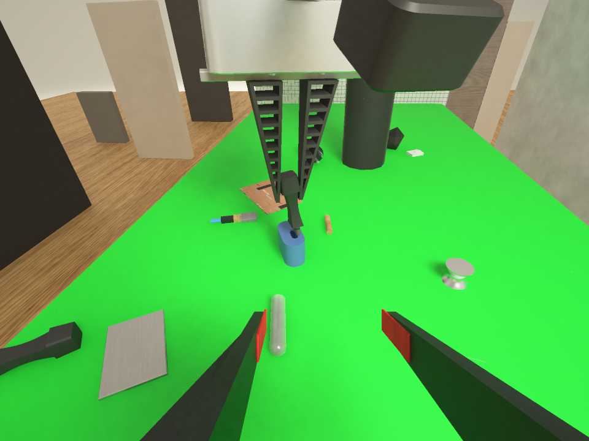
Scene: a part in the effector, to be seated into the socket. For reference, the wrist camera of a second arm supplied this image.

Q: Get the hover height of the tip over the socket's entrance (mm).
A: 3.2 mm

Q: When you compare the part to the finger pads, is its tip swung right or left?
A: right

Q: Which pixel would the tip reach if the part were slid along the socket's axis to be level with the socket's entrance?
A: [297, 234]

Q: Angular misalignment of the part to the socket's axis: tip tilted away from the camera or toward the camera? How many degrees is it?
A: toward, 4°

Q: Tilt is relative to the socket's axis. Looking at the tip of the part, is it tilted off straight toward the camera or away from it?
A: Toward

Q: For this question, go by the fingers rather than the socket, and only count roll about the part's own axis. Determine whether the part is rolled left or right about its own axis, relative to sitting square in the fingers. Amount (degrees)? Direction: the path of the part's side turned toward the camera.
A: Can't tell exactly from this view: probably between 23° left and 7° right. A closer look or another angle would help.

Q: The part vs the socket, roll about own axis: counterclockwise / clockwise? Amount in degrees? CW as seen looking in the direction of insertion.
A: Unclear from this view: probably between 9° clockwise and 22° counterclockwise. I'd look again from closer, or from another side.

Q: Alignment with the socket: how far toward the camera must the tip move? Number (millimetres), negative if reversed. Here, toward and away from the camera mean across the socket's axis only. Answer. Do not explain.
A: -1.8

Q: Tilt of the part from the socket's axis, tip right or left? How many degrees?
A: right, 8°

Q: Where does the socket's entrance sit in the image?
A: [293, 233]

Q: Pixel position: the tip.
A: [297, 232]

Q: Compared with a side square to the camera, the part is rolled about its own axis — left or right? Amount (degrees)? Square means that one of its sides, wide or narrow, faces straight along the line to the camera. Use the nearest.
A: Can't tell exactly from this view: probably between 4° right and 35° right. I'd look again from closer, or from another side.
